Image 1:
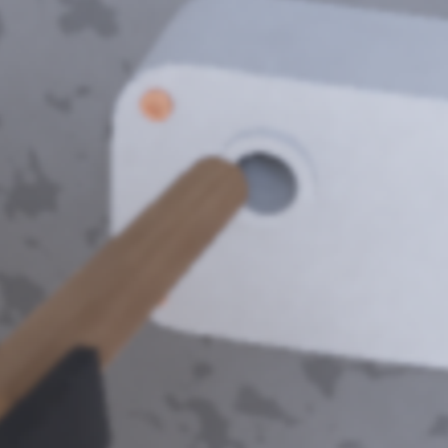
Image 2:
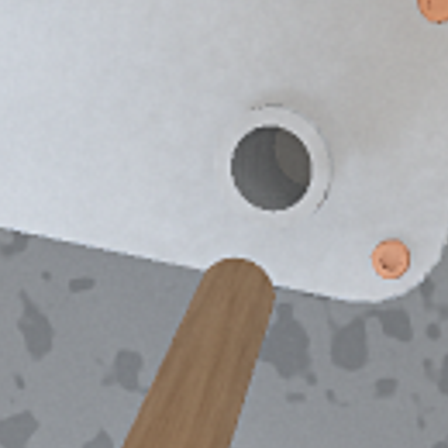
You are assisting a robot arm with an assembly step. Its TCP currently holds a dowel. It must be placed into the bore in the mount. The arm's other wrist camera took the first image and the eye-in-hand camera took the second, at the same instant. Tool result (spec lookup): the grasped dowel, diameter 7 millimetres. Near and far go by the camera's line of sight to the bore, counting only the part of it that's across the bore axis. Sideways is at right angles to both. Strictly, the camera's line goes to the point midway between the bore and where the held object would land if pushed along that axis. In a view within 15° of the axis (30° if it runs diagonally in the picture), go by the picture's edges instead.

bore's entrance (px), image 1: [263, 183]
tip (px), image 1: [216, 187]
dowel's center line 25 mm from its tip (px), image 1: [133, 273]
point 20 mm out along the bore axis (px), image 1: [231, 266]
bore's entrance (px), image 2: [271, 168]
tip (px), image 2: [237, 294]
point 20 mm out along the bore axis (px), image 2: [228, 191]
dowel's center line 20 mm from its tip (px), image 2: [204, 378]
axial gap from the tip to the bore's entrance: 19.8 mm
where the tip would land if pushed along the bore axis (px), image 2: [277, 259]
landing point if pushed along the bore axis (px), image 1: [250, 111]
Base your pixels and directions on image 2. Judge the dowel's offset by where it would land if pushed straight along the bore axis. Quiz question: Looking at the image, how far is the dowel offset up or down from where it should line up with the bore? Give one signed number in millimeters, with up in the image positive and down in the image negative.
-9.2 mm
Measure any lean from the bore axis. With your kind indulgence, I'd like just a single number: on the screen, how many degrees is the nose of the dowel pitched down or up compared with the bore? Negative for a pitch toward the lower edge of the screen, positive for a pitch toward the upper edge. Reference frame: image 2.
+8°
